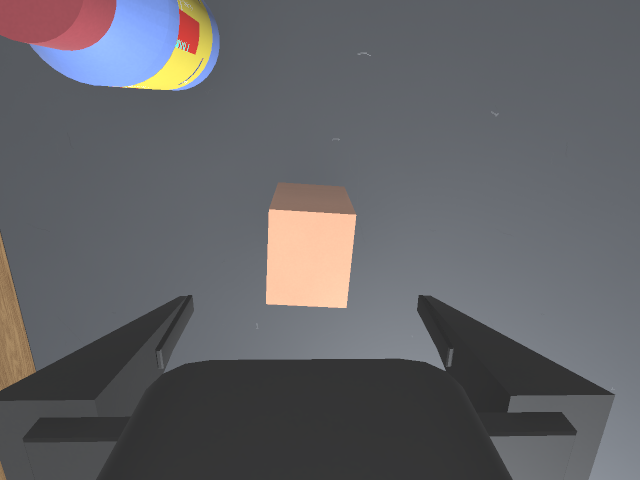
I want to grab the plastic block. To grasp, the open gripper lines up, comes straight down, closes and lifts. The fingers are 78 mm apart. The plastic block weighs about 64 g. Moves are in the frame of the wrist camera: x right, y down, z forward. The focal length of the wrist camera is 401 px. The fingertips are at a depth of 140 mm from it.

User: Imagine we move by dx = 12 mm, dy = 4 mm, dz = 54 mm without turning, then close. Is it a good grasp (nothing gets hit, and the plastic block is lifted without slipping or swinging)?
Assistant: No.

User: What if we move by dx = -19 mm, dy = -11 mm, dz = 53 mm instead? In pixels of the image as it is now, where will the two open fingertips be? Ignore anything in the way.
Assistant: (188, 261) and (350, 261)

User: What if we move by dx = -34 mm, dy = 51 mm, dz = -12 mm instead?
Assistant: (75, 470) and (321, 466)
